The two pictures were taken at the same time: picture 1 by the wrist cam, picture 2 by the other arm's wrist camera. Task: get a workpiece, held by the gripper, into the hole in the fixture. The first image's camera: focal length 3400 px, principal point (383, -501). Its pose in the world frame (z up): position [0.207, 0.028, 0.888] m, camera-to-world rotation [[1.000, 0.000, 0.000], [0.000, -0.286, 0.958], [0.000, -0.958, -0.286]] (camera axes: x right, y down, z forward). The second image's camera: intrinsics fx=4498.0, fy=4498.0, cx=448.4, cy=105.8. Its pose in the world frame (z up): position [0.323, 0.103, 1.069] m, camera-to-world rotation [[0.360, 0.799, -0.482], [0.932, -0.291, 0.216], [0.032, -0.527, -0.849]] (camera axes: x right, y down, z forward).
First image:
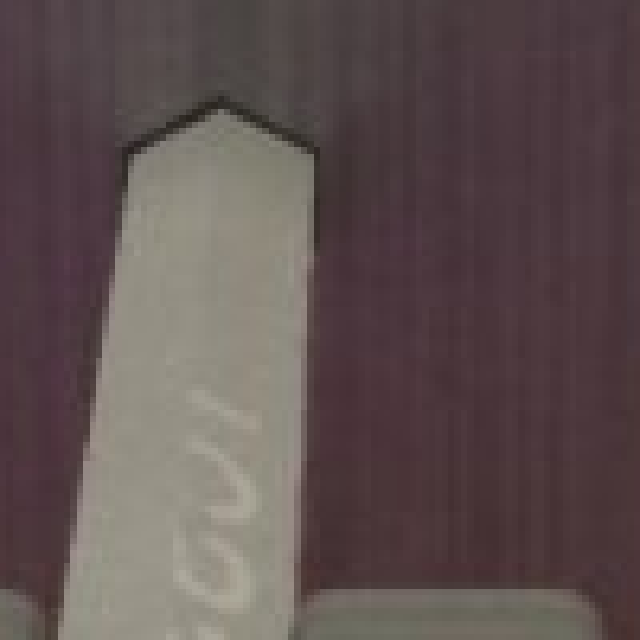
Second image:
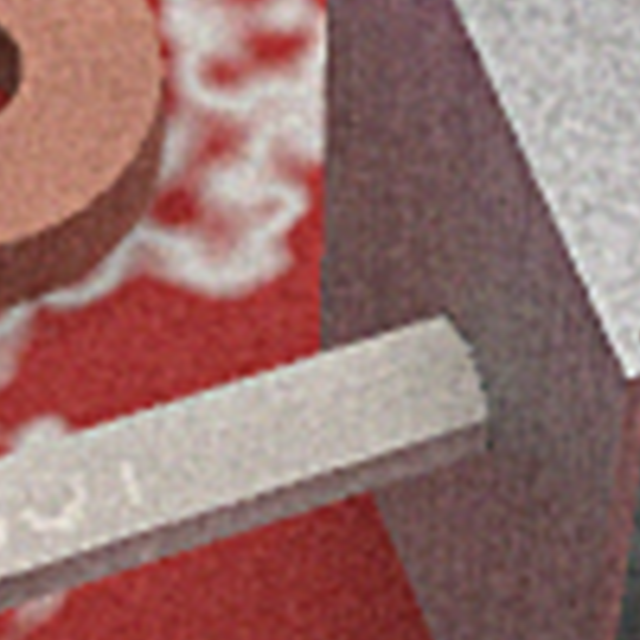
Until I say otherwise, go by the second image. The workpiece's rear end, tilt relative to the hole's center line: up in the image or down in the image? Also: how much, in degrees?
0 deg
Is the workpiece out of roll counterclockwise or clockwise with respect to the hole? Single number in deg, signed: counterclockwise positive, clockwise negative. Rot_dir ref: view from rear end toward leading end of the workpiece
0
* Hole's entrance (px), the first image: (221, 199)
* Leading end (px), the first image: (223, 203)
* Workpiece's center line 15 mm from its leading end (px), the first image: (205, 388)
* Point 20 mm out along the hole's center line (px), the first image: (196, 454)
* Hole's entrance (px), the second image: (467, 379)
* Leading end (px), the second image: (466, 383)
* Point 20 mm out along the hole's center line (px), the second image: (170, 476)
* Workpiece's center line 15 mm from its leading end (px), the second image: (243, 455)
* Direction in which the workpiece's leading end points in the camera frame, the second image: [0.93, -0.29, 0.21]
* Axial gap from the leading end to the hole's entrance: 0.2 mm
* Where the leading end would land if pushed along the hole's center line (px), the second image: (468, 382)
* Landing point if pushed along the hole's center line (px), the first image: (223, 201)
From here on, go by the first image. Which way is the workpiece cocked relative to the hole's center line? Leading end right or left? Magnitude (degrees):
0 deg
